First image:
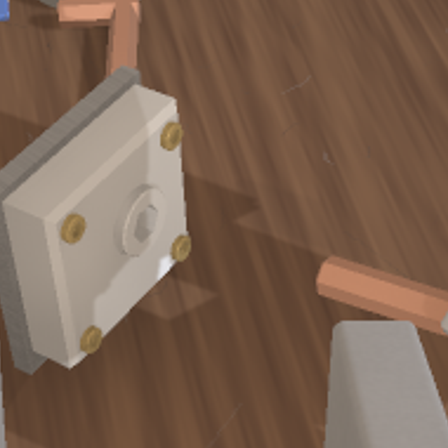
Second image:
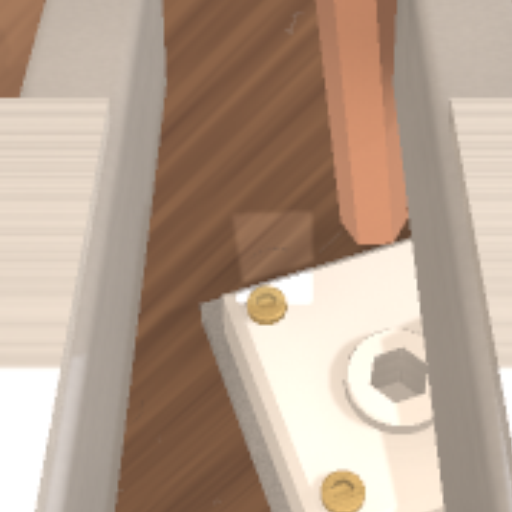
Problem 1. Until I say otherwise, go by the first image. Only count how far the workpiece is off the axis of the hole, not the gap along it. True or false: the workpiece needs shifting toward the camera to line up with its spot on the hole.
True
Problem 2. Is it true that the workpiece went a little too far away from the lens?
Yes
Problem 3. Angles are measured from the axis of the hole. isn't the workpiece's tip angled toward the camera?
yes
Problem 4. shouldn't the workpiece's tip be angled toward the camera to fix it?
no
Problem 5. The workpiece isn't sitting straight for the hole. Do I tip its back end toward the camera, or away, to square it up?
Toward
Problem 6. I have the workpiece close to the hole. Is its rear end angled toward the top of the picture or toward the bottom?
Top
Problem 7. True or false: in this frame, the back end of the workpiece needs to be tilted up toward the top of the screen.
False
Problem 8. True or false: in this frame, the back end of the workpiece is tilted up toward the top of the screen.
True
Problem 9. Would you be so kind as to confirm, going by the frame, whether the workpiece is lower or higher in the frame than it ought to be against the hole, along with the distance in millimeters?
Higher, 4.1 mm
